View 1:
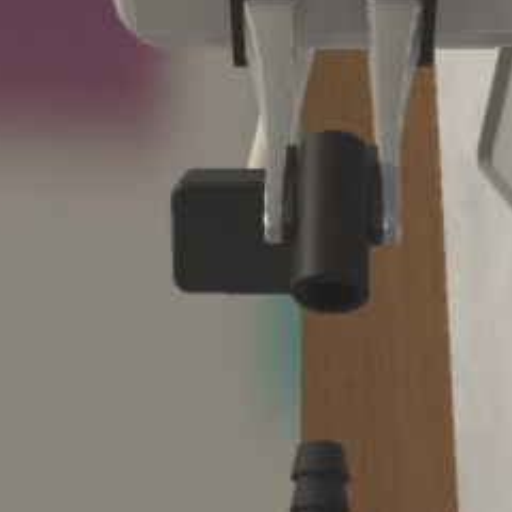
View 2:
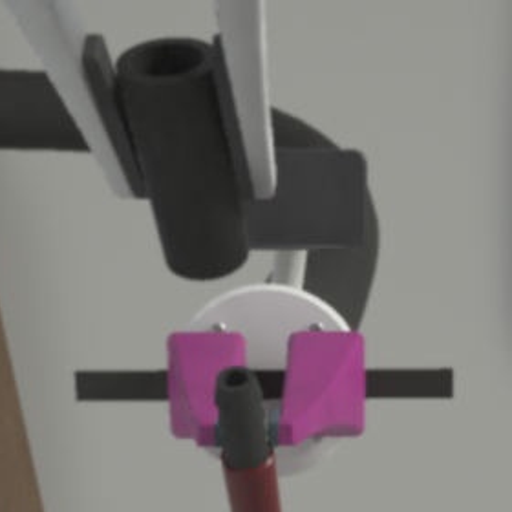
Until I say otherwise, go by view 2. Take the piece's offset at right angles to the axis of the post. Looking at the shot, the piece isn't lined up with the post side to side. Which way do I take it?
Right
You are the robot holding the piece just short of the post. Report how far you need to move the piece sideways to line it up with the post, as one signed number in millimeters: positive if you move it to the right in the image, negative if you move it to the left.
+1 mm
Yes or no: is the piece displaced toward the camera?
No
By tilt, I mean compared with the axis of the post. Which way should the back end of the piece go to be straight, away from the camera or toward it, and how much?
Away from the camera, 3 degrees.
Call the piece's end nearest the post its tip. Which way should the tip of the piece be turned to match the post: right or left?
Left
